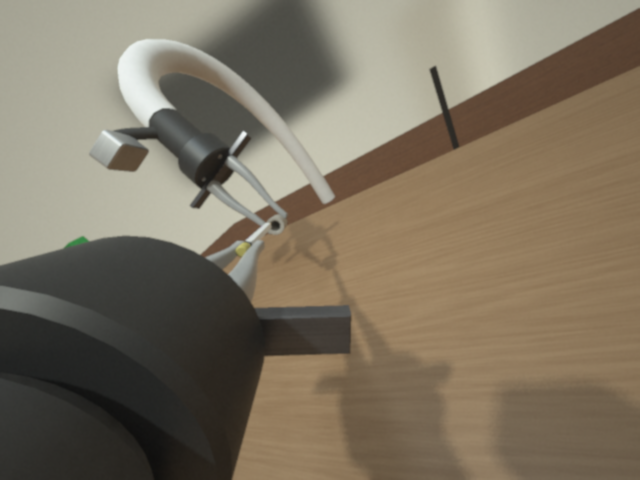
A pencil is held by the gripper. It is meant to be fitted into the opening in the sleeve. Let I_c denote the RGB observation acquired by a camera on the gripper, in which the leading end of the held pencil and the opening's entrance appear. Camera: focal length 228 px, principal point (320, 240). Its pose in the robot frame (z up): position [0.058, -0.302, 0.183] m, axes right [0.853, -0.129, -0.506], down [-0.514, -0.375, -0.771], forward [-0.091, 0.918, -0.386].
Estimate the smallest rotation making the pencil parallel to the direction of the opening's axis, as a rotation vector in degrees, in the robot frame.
[-2, 0, 1]
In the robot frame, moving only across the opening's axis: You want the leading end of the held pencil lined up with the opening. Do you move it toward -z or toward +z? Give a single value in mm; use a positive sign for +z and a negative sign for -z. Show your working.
Move to the right ≈ 2.4 mm, along [0.85, -0.11, -0.51]
Move toward the bottom of the picture ≈ 4.9 mm, along [-0.52, -0.17, -0.84]
z: 2.4 × -0.51 + 4.9 × -0.84 = -5.3 mm
=> -5.3
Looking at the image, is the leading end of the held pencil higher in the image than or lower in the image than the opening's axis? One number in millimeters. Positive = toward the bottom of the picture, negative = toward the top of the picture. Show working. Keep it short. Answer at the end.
Leading end at (270, 223), opening at (275, 226)
Gap along the axis ≈ 13.3 mm
Pushed straight in, it lands at (272, 221)
Its miss has a component of 4.3 px toward the top of the picture
Scale that way ≈ 0.88 px/mm
Offset = 4.3 / 0.88 = 4.9 mm
=> -4.9
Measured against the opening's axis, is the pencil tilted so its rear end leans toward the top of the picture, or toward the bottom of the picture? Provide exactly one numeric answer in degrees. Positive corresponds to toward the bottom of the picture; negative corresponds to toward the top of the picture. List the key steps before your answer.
Leading end at (270, 223)
50 mm back along its center line: (260, 233)
If it were straight, that would be at (259, 231)
The difference has a component of 2.4 px toward the bottom of the picture
At about 1.15 px/mm, that's 2.4 / 1.15 = 2.1 mm
Its rear end leans asin(2.1 / 50) = 2° that way, so its leading end points toward the top of the picture
=> 2
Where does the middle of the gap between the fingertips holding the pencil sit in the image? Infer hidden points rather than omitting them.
(251, 244)
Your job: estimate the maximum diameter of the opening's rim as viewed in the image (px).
11 px
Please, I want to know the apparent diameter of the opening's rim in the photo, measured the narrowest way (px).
10 px
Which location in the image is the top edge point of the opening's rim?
(274, 220)
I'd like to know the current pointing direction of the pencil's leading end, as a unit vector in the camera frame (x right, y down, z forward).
[-0.03, -0.25, 0.97]
